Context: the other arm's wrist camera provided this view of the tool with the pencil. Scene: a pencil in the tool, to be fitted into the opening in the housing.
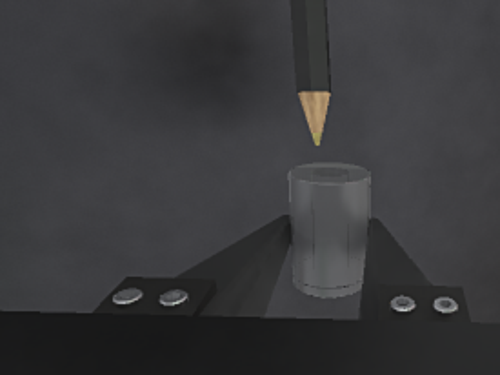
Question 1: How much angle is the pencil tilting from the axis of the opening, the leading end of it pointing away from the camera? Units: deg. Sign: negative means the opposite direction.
-10

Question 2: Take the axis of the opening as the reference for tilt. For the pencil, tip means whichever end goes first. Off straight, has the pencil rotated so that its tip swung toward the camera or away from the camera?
Toward the camera

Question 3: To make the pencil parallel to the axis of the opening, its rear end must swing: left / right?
right

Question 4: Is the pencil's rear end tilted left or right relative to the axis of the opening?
left

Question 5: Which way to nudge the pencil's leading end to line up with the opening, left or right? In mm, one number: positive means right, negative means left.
3.6

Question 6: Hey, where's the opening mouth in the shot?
(330, 172)

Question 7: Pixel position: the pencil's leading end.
(317, 145)

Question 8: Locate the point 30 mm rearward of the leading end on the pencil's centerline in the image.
(310, 34)

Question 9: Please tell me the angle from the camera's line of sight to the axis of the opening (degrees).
75°

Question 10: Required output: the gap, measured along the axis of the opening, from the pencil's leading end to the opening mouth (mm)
8.5 mm

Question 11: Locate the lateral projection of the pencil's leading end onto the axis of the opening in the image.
(329, 144)

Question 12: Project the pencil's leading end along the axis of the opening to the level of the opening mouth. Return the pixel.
(317, 173)

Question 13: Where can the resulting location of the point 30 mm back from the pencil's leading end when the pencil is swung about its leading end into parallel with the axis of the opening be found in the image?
(315, 32)
